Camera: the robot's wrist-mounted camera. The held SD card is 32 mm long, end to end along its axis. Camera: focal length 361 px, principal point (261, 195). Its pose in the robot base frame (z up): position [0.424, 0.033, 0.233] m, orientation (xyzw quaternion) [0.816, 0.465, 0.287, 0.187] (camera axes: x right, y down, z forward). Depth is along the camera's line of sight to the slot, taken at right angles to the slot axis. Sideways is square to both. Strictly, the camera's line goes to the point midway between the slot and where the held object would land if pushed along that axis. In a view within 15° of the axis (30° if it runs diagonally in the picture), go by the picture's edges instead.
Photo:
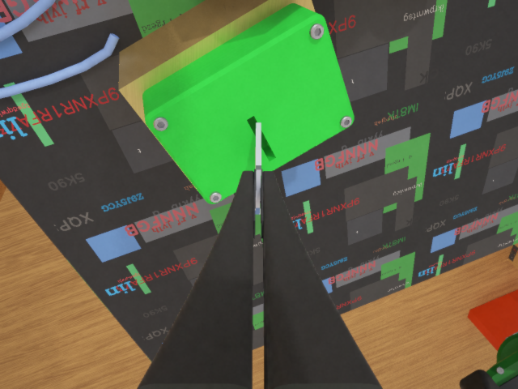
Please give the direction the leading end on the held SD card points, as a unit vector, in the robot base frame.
[0.01, 0.31, -0.95]
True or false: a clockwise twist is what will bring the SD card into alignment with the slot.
False
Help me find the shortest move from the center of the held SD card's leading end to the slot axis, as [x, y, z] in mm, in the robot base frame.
[0.2, 3.0, 0.0]
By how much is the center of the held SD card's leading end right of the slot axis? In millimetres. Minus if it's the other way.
-3.0
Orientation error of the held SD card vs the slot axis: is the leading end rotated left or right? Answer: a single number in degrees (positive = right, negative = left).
+18
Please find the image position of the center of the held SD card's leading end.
(257, 145)
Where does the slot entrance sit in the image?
(262, 139)
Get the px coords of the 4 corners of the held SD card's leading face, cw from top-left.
(255, 122), (260, 122), (259, 166), (255, 165)
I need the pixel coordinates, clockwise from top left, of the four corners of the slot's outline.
(246, 120), (253, 115), (276, 157), (269, 161)
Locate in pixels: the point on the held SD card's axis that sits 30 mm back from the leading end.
(258, 189)
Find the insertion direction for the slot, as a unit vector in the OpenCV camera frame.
[-0.29, -0.57, 0.76]
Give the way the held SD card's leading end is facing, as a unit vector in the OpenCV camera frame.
[-0.01, -0.69, 0.73]
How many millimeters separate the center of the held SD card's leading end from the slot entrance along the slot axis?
2.6 mm
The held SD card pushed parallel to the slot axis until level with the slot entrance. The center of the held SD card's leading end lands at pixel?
(256, 142)
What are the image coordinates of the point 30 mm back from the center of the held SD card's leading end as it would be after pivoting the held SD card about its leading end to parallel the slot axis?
(279, 181)
